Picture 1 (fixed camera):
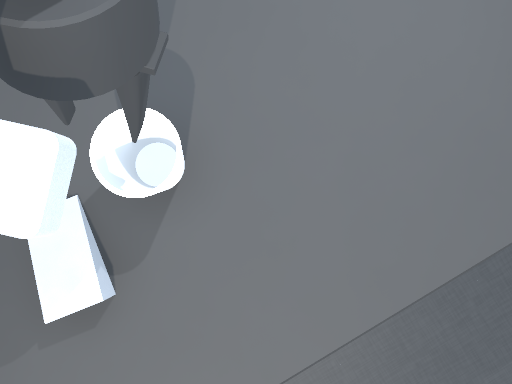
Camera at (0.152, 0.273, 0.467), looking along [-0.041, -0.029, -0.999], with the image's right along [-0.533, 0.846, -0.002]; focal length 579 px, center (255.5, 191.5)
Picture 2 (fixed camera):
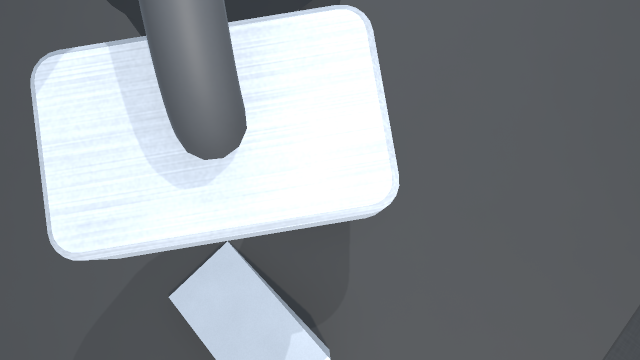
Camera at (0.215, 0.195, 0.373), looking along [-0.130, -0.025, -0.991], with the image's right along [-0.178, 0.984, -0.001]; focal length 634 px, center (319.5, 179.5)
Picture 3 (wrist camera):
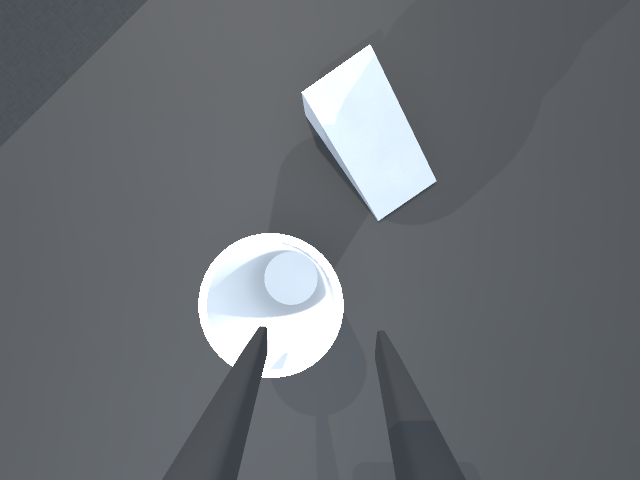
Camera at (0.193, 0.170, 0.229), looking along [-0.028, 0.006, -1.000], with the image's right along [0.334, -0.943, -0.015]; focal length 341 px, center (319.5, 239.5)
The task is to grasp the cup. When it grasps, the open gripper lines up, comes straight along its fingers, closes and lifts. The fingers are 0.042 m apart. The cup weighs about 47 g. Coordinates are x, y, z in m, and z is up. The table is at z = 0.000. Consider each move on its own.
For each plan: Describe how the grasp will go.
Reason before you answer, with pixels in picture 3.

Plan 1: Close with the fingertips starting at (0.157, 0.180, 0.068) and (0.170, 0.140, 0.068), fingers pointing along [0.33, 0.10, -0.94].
Open fingertips: (278, 295) and (367, 298)
Their height above the table: 0.068 m
Way in: clear.
The fingers overlap it by 0.024 m from their tips.
Width at the pads: 0.008 m
Once gripped, the pads press on it about 5° from head-on.
Weight: about 47 g
Center of mass: (283, 287)
The pads can hold that.
Answer: It's held firmly, and lifts cleanly.

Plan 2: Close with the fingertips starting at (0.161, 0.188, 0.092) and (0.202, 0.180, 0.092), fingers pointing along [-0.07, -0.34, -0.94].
Open fingertips: (255, 291) and (307, 202)
Their height above the table: 0.092 m
Way in: clear.
Between the pads: nothing. They close 0.002 m short of it.
Answer: The fingers miss it, and close on air.

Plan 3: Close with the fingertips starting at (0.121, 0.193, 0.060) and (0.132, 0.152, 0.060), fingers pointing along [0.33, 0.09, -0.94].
Open fingertips: (233, 352) and (317, 358)
Their height above the table: 0.060 m
Way in: clear.
The fingers overlap it by 0.011 m from their tips.
They meet a corner or a slope.
That's too steep for friction to hold.
Answer: It slips out as the fingers close.

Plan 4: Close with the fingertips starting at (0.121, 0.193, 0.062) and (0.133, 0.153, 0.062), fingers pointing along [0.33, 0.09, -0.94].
Open fingertips: (232, 352) and (316, 358)
Their height above the table: 0.062 m
Way in: clear.
The fingers overlap it by 0.015 m from their tips.
They meet a corner or a slope.
That's too steep for friction to hold.
Answer: It slips out as the fingers close.

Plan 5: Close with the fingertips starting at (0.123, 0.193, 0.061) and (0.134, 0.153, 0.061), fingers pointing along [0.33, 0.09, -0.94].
Open fingertips: (233, 349) and (317, 355)
Their height above the table: 0.061 m
Way in: clear.
The fingers overlap it by 0.020 m from their tips.
They meet a corner or a slope.
That's too steep for friction to hold.
Answer: It slips out as the fingers close.

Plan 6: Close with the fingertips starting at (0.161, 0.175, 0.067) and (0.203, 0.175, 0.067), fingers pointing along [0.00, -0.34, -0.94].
Open fingertips: (291, 290) and (321, 208)
Their height above the table: 0.067 m
Way in: clear.
The fingers overlap it by 0.025 m from their tips.
Width at the pads: 0.007 m
Once gripped, the pads press on it about 10° from head-on.
Weight: about 47 g
Center of mass: (283, 287)
The pads can hold that.
Answer: It's held firmly, and lifts cleanly.
